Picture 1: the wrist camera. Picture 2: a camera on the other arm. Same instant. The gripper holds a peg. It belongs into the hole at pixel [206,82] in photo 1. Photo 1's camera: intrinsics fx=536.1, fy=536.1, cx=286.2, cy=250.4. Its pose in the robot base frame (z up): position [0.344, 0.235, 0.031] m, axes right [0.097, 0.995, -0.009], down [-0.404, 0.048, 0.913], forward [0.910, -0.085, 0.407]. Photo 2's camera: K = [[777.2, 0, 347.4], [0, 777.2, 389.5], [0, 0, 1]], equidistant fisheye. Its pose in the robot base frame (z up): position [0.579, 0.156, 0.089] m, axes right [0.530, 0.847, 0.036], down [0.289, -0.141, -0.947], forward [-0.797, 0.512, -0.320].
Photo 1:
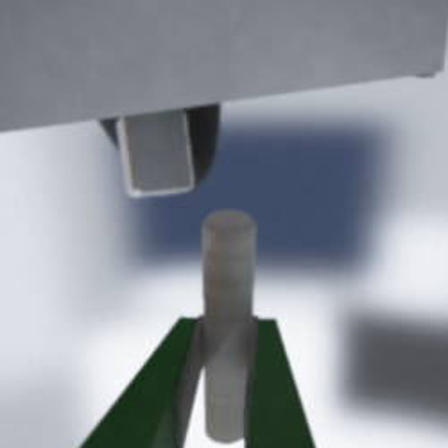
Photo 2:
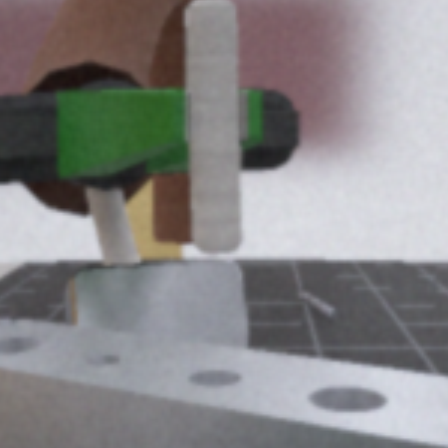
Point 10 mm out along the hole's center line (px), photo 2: [214, 326]
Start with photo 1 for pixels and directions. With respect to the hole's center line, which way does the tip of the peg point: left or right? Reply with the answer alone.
Right
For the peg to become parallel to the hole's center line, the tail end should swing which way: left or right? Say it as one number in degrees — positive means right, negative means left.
3
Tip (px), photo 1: [229, 215]
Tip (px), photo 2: [218, 252]
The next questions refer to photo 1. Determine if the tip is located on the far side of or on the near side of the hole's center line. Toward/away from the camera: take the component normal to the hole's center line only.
Near side
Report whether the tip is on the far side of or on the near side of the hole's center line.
Near side
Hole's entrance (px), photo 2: [215, 378]
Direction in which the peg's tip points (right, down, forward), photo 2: [0.02, 0.95, 0.31]
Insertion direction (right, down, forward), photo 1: [0.01, -0.91, -0.41]
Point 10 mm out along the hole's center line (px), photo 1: [208, 135]
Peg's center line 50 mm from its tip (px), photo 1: [226, 431]
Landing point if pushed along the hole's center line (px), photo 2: [219, 357]
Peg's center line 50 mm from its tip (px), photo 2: [210, 3]
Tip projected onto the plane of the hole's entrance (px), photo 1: [224, 92]
